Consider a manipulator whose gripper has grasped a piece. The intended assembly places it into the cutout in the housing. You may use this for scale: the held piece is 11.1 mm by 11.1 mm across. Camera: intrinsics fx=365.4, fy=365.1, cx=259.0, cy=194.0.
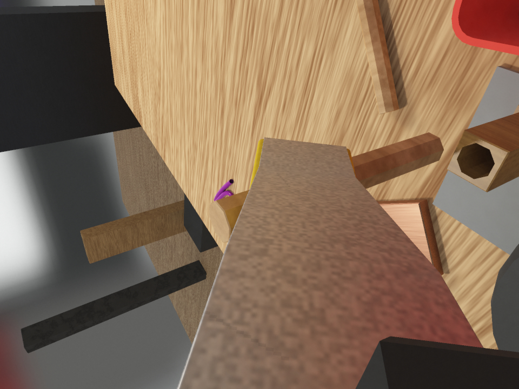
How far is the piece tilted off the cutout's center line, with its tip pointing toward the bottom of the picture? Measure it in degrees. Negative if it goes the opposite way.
-0.5

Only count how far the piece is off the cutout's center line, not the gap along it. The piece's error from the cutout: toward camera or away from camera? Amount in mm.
Away from camera, 13 mm.

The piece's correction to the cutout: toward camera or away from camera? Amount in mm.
Toward camera, 13 mm.

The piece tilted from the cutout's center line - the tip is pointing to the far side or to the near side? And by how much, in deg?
near side, 0.1°
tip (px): (429, 148)
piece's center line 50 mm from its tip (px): (330, 182)
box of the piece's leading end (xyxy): [415, 132, 443, 162]
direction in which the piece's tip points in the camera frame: [0.83, -0.28, 0.48]
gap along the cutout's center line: 1 mm
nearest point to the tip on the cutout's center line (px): (473, 162)
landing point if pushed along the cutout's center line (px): (431, 147)
